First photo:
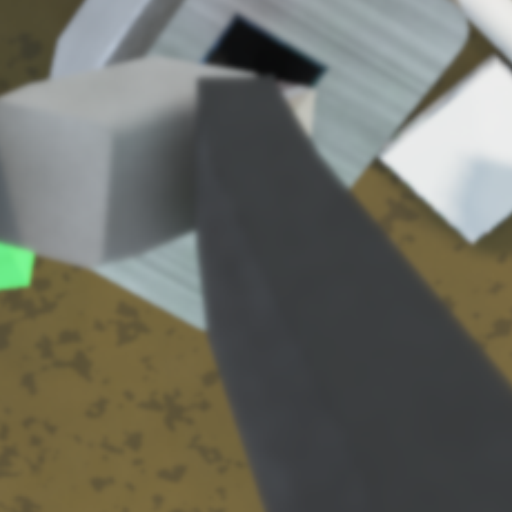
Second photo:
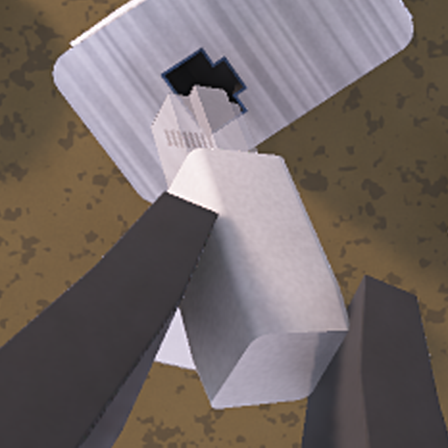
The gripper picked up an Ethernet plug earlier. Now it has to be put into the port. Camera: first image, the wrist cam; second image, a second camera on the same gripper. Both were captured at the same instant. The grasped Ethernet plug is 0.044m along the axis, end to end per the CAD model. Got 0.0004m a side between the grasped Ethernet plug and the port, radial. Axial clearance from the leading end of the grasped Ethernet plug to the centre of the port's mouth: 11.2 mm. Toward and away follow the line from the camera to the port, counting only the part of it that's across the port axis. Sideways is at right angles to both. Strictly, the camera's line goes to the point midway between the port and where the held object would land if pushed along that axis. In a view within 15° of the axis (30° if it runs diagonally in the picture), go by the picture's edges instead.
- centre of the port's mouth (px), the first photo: (263,66)
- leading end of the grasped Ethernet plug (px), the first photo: (266,109)
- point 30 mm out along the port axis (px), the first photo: (272,199)
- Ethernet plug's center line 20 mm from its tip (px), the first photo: (177,138)
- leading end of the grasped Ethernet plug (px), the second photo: (194,113)
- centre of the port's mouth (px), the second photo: (204,93)
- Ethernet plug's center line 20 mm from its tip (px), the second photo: (229,212)
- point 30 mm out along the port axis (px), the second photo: (176,154)
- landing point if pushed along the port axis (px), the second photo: (203,94)
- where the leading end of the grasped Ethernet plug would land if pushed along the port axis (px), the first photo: (263,64)
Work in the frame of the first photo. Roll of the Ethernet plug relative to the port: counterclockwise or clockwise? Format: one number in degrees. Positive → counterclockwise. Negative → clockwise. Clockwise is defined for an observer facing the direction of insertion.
33
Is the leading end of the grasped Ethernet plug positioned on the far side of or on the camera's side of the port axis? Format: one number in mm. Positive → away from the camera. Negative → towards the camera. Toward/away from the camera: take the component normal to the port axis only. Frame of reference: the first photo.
0
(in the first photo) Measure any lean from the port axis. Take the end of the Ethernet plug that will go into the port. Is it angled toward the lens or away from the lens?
Away from the lens
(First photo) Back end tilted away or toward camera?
toward
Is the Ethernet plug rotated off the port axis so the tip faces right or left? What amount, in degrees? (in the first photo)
right, 27 degrees
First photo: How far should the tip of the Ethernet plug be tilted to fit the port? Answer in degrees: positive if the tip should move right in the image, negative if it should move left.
-27°
